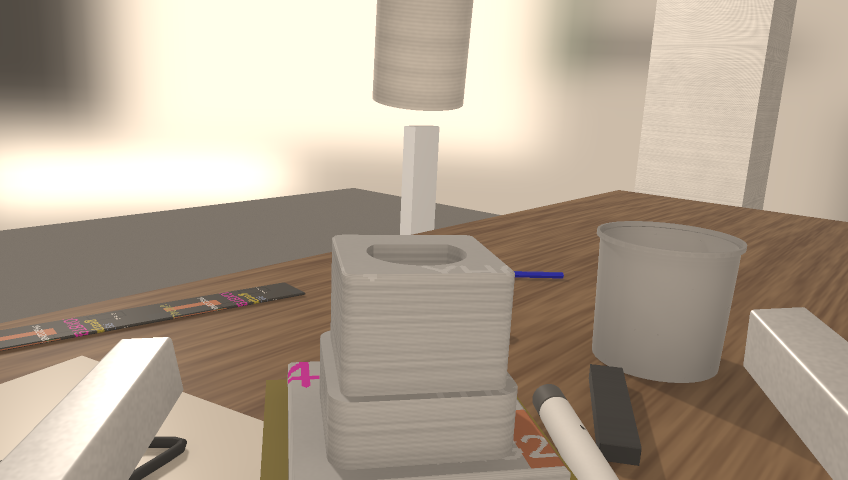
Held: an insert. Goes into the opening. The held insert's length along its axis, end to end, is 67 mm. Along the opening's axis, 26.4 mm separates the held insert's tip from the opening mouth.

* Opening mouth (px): x=416, y=252
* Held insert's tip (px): x=417, y=100
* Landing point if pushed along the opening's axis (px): x=411, y=248
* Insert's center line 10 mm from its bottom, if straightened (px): x=420, y=40
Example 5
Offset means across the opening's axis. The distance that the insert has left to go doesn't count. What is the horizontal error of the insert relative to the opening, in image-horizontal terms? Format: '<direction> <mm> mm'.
left 1.0 mm
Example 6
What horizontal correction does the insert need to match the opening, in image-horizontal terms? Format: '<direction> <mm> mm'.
right 1.0 mm
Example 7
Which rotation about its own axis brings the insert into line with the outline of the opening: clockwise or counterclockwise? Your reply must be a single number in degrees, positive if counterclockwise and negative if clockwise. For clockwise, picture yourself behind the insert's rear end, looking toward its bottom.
-17.5
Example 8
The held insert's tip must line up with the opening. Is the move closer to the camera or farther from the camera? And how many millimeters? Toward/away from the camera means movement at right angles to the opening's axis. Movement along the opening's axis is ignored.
Closer, 2.6 mm
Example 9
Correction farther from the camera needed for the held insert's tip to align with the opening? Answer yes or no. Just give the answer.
No
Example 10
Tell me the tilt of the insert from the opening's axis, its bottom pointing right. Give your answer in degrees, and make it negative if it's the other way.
-1.6
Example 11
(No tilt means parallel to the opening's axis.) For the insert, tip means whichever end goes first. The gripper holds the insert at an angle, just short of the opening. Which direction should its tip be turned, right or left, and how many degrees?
Right, 1.6 degrees
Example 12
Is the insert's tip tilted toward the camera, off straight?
No.
